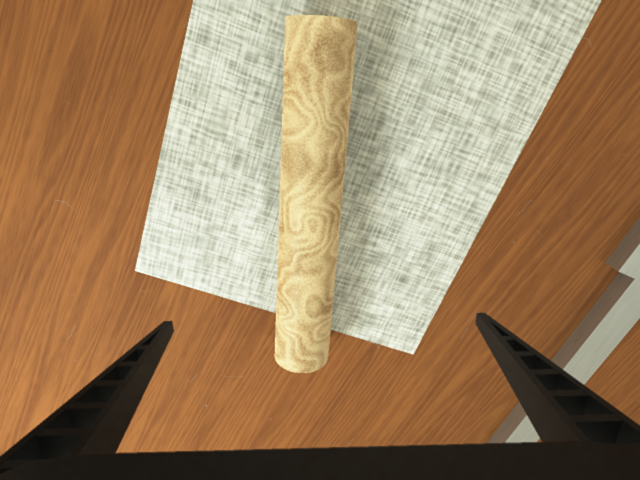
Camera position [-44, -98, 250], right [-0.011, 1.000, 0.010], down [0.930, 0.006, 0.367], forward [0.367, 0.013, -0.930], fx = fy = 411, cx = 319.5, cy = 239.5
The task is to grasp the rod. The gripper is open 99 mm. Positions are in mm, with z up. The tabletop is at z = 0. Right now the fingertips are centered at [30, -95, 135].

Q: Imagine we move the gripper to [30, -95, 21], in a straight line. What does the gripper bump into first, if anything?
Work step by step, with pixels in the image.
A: Path of the gripper's tip: [324, 322] to [320, 214]
Height above the table: 135 mm to 21 mm
Nothing is in the way.
Answer: Nothing

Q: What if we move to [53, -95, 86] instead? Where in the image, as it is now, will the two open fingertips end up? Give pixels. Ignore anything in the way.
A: [213, 308] and [429, 303]

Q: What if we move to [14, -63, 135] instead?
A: [269, 283] and [585, 275]

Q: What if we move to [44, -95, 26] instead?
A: [235, 242] and [405, 237]
